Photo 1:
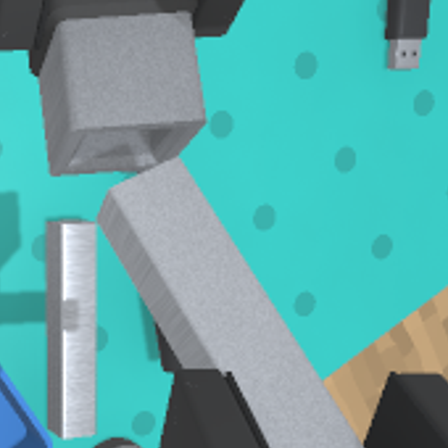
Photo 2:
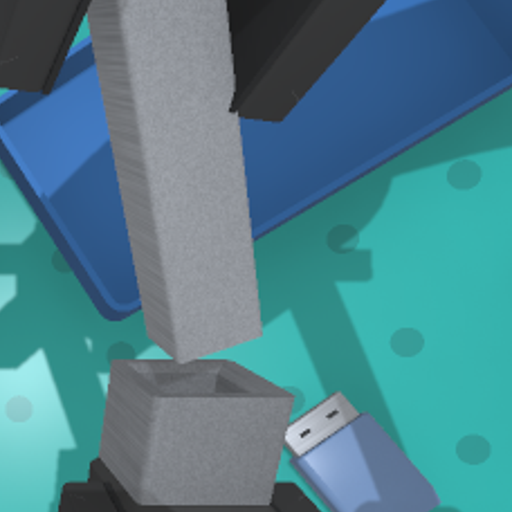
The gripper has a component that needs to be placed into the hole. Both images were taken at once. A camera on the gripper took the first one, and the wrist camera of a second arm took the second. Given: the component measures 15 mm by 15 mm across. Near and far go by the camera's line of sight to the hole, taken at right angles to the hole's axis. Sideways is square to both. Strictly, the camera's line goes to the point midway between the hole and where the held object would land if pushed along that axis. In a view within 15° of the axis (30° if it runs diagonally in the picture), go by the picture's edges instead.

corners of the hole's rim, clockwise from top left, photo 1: (90, 136), (178, 130), (152, 162), (72, 168)
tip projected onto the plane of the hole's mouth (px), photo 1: (130, 147)

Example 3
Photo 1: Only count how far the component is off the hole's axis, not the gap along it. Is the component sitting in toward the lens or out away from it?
in

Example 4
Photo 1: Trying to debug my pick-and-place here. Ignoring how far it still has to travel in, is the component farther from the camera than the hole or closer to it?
Closer
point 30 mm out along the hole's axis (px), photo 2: (225, 212)
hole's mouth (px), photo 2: (196, 377)

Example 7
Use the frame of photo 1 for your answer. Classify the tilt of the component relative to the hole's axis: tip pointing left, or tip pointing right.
left

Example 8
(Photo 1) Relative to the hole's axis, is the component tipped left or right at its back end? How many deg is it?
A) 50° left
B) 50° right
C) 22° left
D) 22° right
D
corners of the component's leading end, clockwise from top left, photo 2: (145, 334), (223, 307), (265, 335), (179, 364)
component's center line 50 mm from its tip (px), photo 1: (279, 423)
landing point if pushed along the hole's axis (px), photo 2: (194, 379)
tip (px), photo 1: (136, 189)
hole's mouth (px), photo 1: (123, 150)
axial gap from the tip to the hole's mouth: 8.5 mm

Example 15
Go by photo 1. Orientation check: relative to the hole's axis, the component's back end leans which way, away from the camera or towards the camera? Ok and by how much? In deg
towards, 1°

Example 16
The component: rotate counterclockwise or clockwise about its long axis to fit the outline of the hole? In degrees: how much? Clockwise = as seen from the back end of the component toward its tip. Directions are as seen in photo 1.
clockwise, 1°

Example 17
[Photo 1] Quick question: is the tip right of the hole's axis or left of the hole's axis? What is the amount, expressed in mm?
right, 1.4 mm

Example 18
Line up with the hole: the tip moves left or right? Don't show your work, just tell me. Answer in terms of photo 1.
left
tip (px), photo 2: (202, 335)
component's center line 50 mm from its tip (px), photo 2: (158, 48)

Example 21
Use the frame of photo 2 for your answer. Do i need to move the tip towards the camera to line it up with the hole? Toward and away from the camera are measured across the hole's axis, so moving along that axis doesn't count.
no

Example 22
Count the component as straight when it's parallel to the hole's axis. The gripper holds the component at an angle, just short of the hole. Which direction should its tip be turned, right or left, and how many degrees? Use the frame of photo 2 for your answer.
Left, 15 degrees
